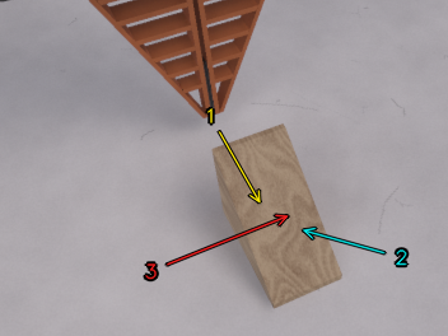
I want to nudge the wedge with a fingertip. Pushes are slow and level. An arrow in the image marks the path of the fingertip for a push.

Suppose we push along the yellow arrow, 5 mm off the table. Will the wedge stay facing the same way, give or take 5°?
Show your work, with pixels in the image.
The push goes from [219, 131] to [259, 201].
In the image, it goes mostly down.
The center of mass is at [271, 211]. Projected to the push's height, it's at [271, 222].
The push's line passes through the center of mass.
Pushing down, through the center of mass, slides it with almost no turn.
Answer: Yes.
